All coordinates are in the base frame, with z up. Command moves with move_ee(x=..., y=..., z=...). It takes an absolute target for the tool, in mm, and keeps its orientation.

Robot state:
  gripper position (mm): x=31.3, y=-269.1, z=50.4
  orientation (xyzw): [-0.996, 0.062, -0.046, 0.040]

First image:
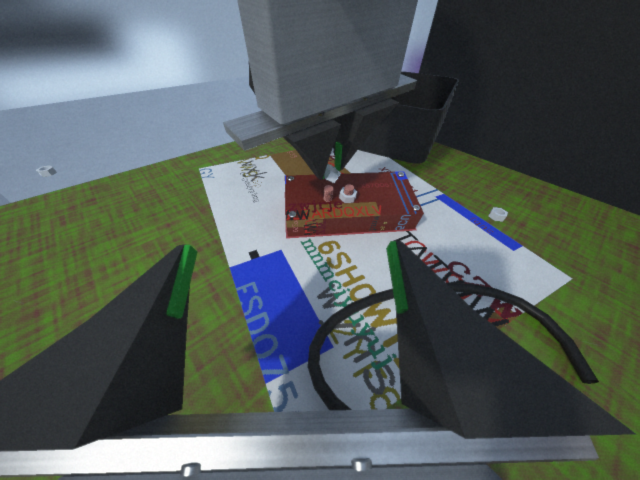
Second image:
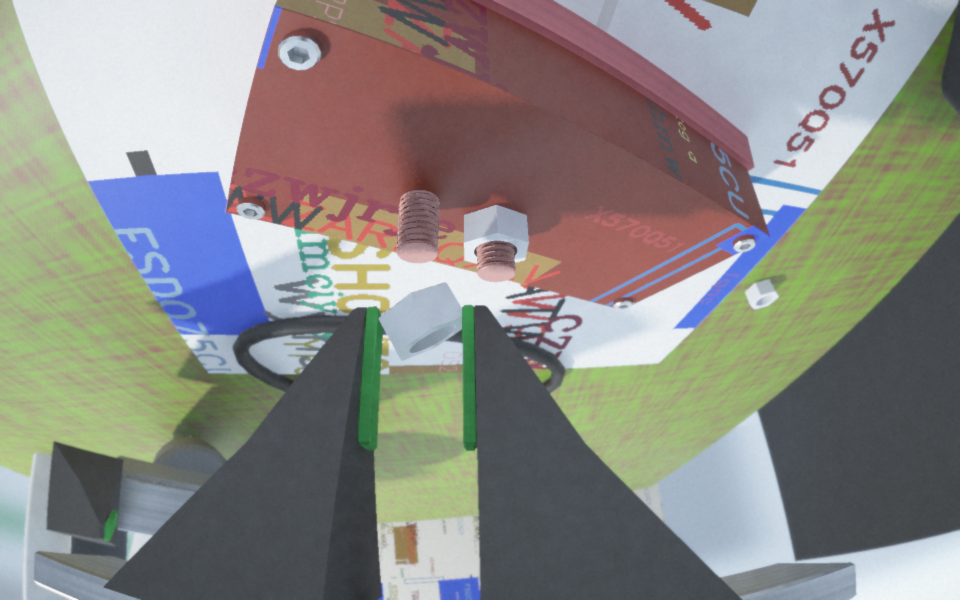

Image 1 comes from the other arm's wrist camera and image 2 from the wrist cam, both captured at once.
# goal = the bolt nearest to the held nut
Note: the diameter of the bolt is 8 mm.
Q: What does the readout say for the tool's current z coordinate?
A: 50.4
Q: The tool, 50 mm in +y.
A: move_ee(x=31.3, y=-219.1, z=50.4)
